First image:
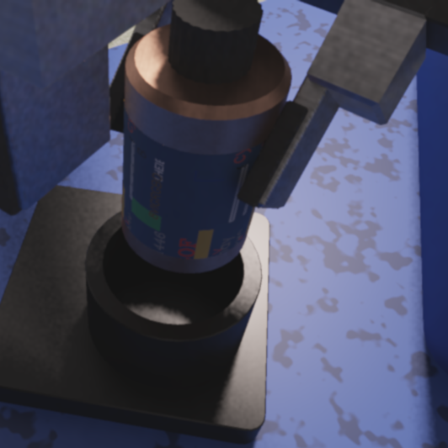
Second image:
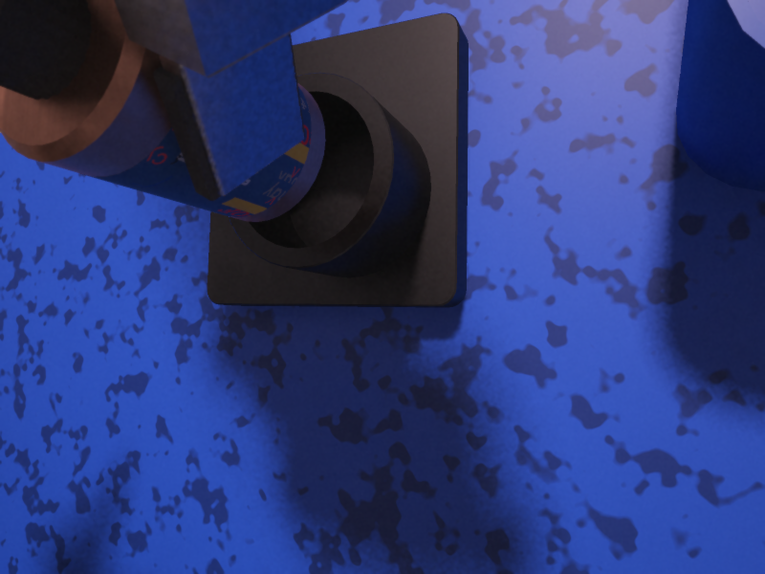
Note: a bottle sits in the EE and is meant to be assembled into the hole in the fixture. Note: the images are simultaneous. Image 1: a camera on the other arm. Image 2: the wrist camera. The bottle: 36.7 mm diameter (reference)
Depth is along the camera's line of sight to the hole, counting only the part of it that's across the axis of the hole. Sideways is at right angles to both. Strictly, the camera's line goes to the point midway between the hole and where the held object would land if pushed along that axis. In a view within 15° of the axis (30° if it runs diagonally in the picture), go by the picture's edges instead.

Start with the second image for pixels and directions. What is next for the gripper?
It's lined up and straight, so slide it straight in.
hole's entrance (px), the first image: [173, 263]
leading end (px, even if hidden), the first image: [183, 227]
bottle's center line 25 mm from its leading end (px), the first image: [193, 164]
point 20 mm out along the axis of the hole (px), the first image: [179, 222]
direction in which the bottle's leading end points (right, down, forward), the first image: [-0.02, 0.62, 0.78]
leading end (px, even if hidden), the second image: [265, 151]
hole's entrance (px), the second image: [301, 169]
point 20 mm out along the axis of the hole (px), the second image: [258, 147]
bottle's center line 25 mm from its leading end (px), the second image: [194, 115]
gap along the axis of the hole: 19.0 mm
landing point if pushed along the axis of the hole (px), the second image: [305, 171]
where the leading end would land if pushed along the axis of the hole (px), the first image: [177, 266]
